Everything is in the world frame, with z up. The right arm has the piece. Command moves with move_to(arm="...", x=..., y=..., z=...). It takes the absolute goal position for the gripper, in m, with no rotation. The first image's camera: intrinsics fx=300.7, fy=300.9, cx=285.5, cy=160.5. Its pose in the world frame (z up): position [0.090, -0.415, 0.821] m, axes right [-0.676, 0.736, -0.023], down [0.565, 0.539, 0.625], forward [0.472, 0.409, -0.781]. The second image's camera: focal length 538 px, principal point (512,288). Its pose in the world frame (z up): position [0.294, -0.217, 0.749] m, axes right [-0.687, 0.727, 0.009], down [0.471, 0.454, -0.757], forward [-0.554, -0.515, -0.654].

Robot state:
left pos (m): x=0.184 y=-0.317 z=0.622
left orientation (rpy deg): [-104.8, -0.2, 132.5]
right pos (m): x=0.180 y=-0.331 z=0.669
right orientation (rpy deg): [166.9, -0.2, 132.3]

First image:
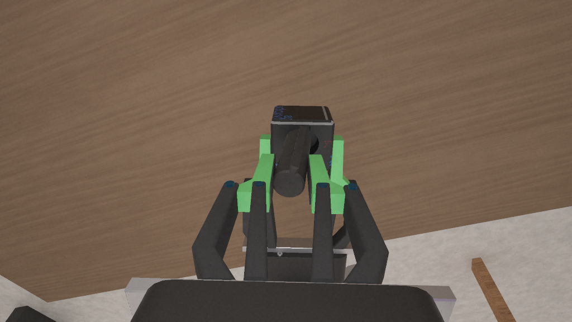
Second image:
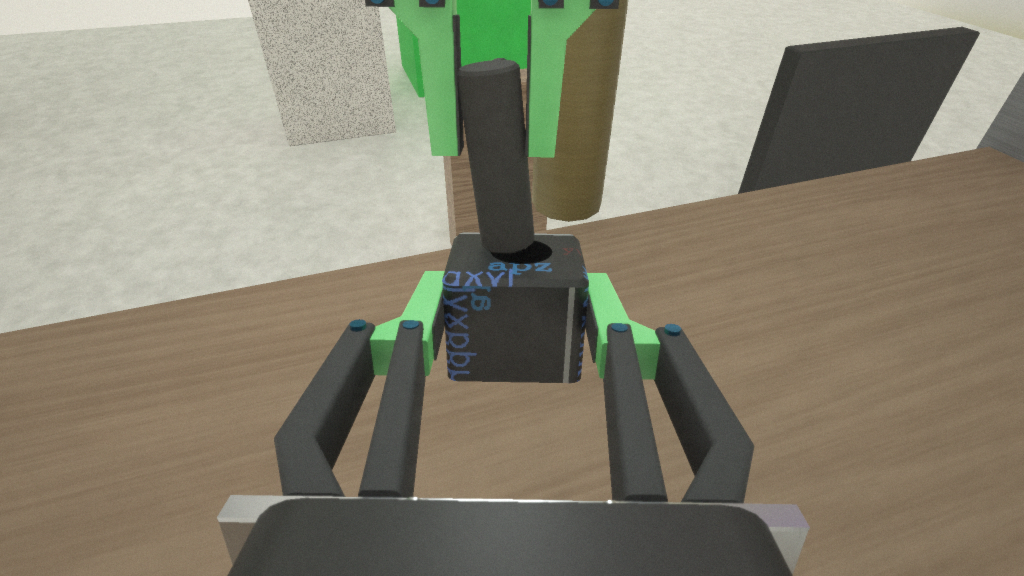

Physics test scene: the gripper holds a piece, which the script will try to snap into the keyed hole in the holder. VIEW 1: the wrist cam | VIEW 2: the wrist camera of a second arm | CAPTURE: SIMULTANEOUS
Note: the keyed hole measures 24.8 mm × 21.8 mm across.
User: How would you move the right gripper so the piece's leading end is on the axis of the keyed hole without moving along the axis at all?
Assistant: move_to(arm="right", x=0.179, y=-0.325, z=0.670)
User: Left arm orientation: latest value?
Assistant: [-104.8, -0.2, 132.5]
